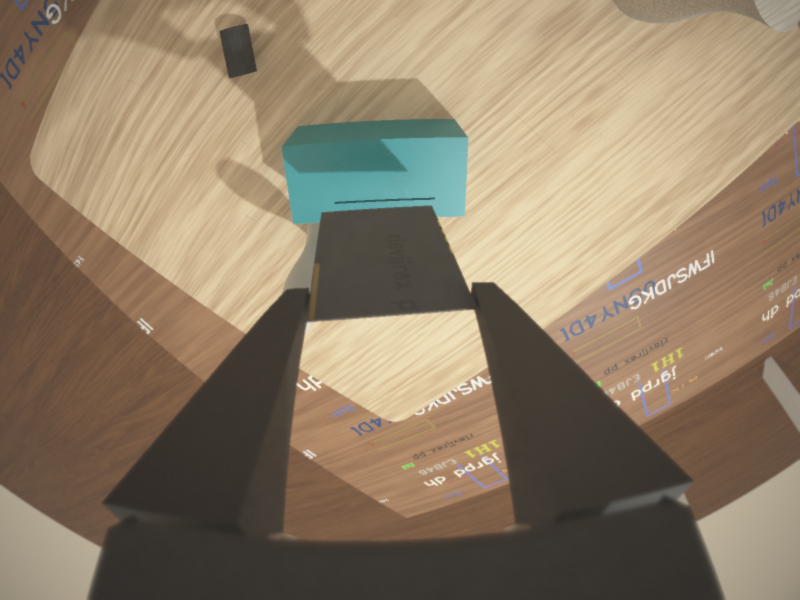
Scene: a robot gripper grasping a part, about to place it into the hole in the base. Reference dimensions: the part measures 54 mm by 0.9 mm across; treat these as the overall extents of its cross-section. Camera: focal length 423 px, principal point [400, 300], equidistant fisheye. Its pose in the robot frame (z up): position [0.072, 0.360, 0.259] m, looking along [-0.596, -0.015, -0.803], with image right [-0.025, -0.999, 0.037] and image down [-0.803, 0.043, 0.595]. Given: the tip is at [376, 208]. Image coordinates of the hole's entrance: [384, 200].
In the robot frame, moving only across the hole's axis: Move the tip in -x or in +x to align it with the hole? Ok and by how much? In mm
5 mm -x
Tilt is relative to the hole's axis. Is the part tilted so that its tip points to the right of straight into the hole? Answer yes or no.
no
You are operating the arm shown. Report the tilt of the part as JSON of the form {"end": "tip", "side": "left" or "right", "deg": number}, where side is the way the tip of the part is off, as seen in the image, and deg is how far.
{"end": "tip", "side": "left", "deg": 4}
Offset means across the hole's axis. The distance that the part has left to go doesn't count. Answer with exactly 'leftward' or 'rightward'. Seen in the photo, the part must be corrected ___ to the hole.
rightward
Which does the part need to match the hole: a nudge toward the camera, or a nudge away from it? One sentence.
It needs a nudge away from the camera.
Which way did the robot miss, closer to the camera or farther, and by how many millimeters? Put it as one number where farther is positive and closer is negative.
-5 mm
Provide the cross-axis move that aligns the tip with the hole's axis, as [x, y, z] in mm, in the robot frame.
[-5.3, -3.6, 0.0]
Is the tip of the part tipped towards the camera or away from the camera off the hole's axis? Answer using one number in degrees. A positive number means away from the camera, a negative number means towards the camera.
2
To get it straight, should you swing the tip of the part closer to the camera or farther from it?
closer
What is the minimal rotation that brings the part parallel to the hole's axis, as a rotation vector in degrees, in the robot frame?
[-4, -1, 0]
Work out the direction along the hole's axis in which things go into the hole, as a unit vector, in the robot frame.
[0.00, 0.00, -1.00]
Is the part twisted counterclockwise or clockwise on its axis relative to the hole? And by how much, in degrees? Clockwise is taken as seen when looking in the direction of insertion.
1 deg clockwise
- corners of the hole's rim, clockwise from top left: [336, 201], [432, 197], [432, 199], [336, 203]
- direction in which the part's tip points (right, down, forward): [-0.10, -0.57, 0.82]
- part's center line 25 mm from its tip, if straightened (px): [376, 232]
